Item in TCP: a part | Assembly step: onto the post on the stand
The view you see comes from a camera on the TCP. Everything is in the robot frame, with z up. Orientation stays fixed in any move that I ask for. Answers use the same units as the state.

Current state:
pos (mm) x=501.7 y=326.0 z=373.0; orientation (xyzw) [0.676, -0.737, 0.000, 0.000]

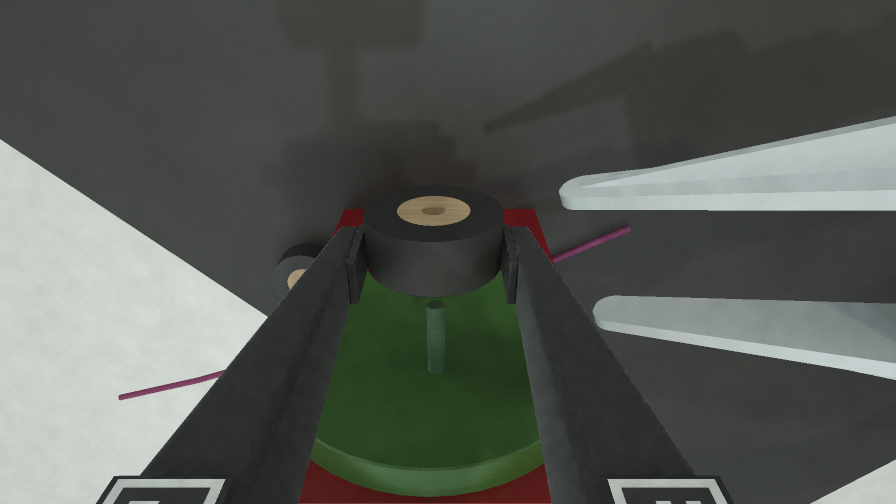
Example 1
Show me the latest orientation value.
[0.676, -0.737, 0.000, 0.000]
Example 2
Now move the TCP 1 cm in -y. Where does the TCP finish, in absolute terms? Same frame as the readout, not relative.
x=501.7 y=316.0 z=373.0
